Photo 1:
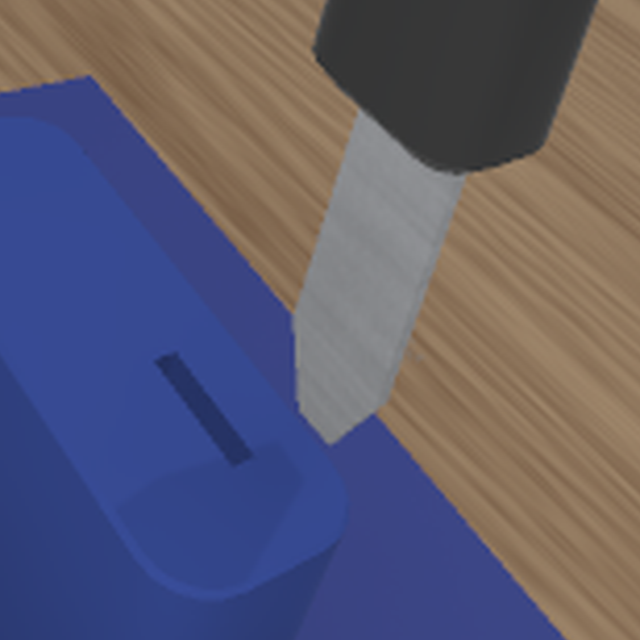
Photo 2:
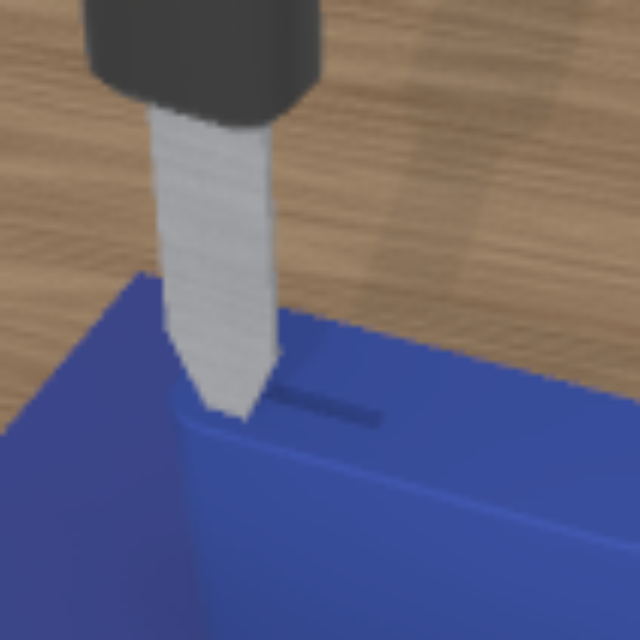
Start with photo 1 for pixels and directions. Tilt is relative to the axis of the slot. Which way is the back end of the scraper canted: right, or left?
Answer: It's canted left.
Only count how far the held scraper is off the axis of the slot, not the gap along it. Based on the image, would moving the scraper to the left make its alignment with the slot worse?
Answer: No
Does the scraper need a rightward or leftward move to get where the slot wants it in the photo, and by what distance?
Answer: Leftward, 10 mm
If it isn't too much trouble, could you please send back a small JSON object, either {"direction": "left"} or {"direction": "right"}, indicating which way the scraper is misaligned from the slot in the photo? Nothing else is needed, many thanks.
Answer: {"direction": "right"}
